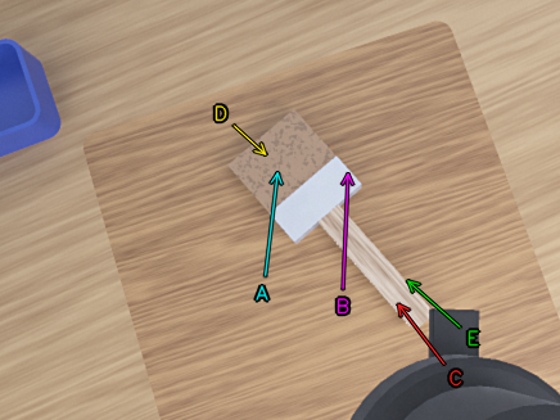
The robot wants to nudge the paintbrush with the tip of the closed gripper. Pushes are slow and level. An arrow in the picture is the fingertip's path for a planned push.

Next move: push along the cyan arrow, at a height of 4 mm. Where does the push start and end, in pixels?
From (265, 275) to (277, 173)

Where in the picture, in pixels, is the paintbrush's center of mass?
(322, 207)

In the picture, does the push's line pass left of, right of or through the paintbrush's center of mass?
Left of it

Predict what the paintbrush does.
It slides, and turns clockwise by about 20° (seen from above).
